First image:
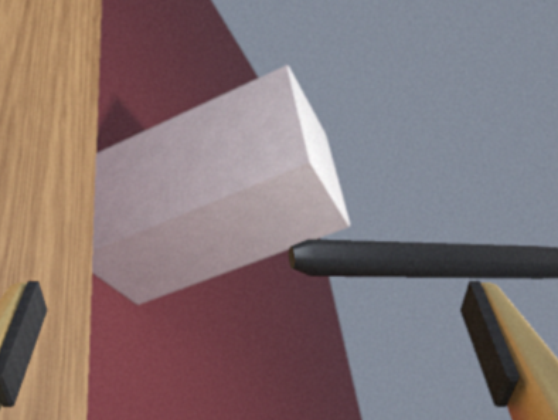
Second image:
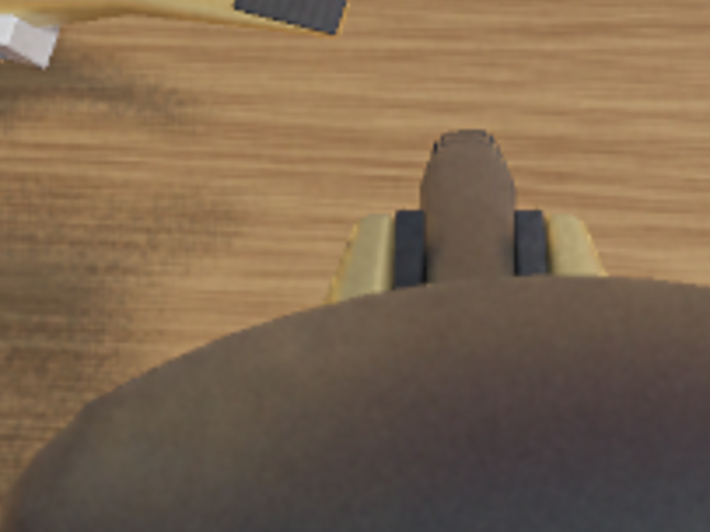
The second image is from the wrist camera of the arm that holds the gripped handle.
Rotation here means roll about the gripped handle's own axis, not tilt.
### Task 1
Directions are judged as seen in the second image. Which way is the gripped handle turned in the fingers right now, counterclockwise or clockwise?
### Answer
counterclockwise
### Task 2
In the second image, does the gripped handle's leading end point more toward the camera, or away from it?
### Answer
away
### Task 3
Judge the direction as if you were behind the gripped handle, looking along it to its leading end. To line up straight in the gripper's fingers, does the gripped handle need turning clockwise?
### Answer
yes
